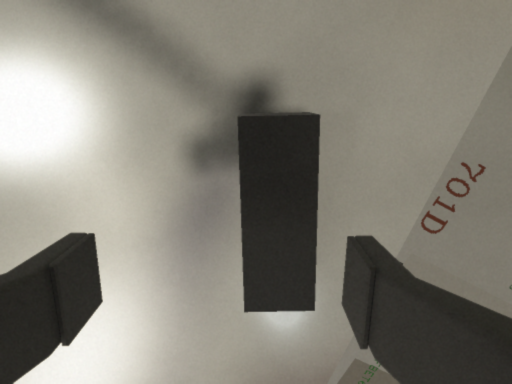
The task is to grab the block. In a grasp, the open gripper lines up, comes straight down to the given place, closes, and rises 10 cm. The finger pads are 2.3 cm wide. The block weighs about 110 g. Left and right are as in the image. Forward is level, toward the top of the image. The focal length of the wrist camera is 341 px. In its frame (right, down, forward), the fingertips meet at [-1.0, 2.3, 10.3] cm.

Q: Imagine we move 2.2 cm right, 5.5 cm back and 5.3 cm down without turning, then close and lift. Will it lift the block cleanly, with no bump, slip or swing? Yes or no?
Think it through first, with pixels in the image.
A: Open fingertips: [204, 317] and [354, 319]
Their height above the table: 4.4 cm
Way in: clear.
Between the pads: nothing. They close 1.0 cm short of it.
Answer: No

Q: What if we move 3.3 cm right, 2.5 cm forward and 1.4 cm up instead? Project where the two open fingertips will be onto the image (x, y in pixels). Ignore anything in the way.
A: [197, 201] and [500, 204]
